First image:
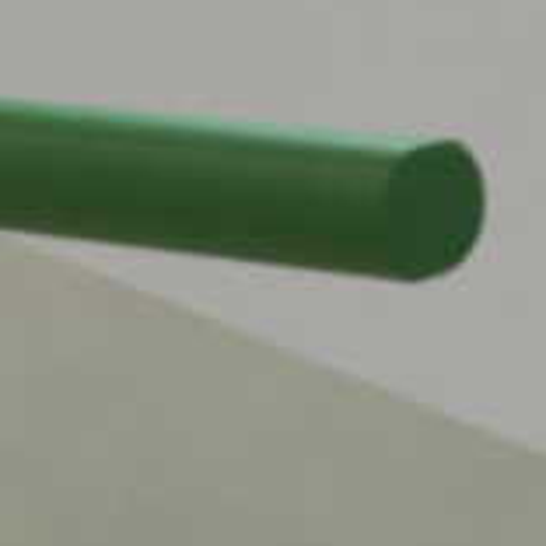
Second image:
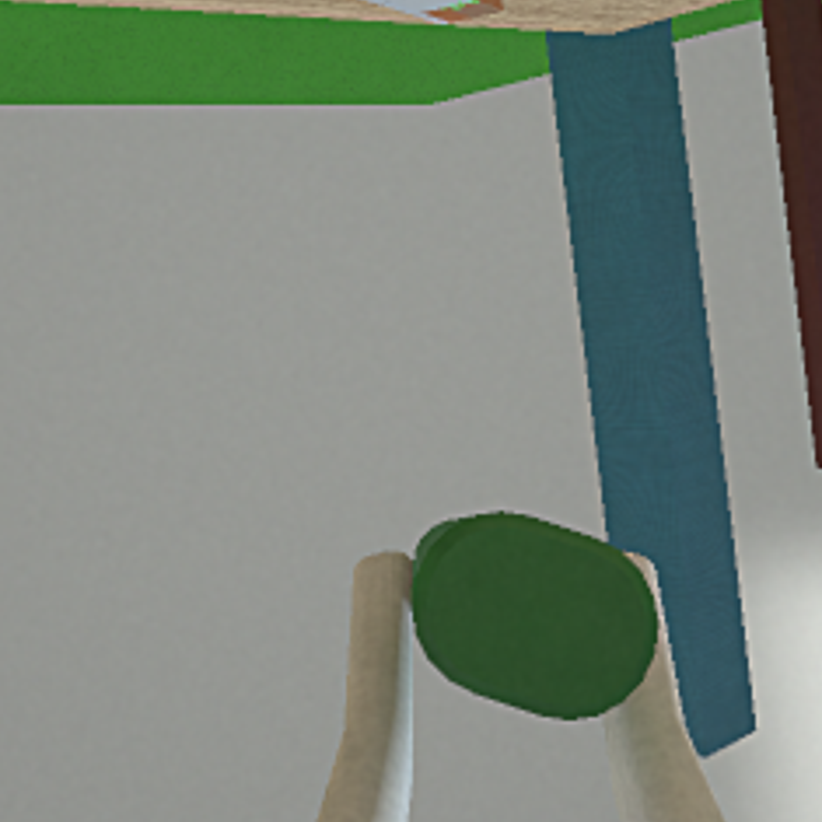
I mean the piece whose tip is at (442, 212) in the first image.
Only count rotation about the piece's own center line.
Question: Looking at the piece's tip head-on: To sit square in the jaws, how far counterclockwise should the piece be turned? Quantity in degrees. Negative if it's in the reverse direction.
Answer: -18
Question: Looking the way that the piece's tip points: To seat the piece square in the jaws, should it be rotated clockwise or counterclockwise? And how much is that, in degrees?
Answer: Counterclockwise, 18°
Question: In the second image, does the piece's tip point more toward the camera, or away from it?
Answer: Away
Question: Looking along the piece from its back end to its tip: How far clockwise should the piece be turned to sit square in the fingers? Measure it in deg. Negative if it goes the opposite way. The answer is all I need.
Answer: -18
